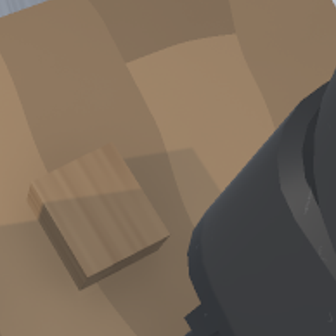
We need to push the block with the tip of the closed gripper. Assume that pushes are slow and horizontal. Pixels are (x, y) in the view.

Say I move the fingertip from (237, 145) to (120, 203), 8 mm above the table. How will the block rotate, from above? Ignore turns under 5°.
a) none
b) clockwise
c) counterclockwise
a
